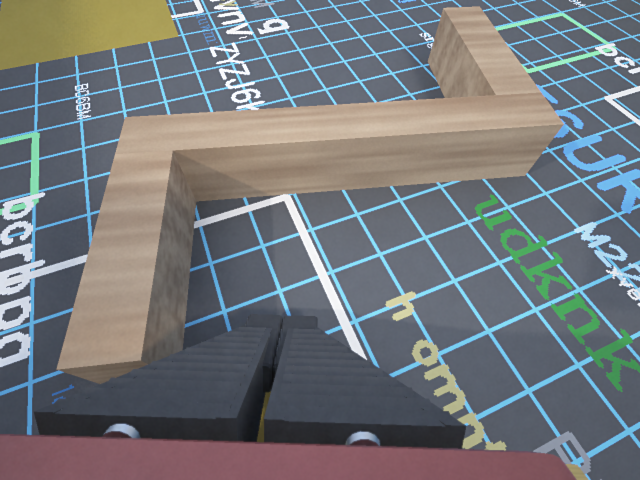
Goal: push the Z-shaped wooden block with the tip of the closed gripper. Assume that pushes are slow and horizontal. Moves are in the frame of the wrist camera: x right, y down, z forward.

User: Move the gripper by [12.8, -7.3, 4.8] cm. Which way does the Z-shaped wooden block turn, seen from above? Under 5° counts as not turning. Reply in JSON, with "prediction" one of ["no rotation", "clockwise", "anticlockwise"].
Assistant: {"prediction": "no rotation"}
